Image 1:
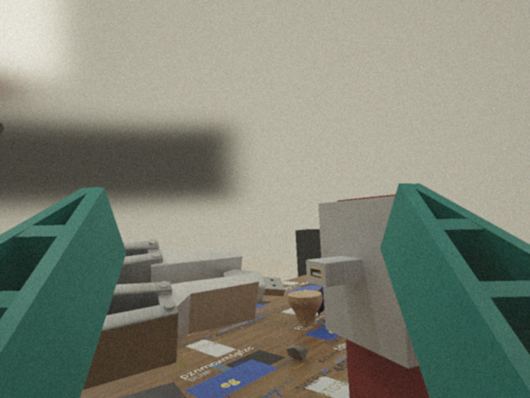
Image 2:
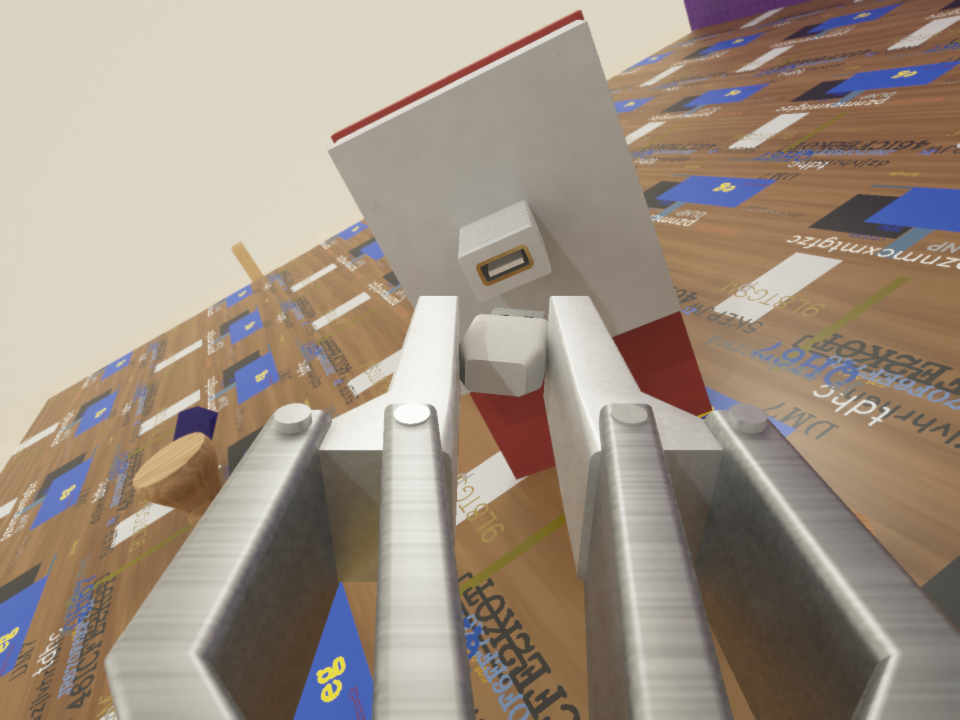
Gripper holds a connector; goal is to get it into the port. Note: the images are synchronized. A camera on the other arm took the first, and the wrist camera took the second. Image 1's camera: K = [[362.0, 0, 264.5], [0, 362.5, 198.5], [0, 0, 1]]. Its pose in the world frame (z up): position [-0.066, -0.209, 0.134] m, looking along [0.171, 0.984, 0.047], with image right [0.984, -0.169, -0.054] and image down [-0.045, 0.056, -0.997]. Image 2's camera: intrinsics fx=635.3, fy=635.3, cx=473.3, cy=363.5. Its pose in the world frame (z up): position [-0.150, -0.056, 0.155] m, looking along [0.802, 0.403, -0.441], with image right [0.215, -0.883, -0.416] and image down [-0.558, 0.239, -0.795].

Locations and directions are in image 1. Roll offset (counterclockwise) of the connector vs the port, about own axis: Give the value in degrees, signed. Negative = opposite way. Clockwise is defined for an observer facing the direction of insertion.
-25
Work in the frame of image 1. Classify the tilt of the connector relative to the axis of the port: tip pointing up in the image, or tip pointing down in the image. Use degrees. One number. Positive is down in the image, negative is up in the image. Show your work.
Tip at (282, 286)
10 mm back along its center line: (264, 285)
If it were straight, that would be at (265, 289)
The difference has a component of 3.6 px up in the image
At about 1.88 px/mm, that's 3.6 / 1.88 = 1.9 mm
Its tail end leans asin(1.9 / 10) = 11° that way, so its tip points down in the image
Answer: +11
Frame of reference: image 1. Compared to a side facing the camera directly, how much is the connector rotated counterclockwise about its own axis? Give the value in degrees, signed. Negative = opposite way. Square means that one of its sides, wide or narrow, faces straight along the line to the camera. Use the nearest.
-32
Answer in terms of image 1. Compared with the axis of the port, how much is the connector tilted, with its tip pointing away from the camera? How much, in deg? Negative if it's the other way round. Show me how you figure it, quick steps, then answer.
If it were straight, the connector would be seen about 65° from end-on
It's seen about 71° from end-on
Its tail end leans 71 - 65 = 6° away from the camera, so its tip points toward the camera
Answer: -6
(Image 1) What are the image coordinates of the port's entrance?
(315, 273)
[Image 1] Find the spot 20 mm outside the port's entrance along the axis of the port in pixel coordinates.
(285, 277)
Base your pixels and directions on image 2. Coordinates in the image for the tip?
(519, 318)
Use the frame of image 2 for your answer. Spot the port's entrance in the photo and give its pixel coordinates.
(504, 265)
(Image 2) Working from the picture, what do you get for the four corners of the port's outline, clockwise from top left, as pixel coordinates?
(479, 267), (523, 248), (530, 264), (487, 282)
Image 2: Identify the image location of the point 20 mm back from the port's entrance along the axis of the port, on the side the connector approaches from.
(508, 296)
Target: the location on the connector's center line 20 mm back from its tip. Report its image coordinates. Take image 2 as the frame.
(506, 351)
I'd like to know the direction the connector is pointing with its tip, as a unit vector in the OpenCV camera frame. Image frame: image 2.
[0.20, -0.39, 0.90]
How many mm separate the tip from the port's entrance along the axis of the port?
22.4 mm
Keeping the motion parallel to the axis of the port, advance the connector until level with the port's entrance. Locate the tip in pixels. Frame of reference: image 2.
(514, 282)
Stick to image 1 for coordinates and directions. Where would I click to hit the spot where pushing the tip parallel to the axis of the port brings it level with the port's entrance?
(316, 282)
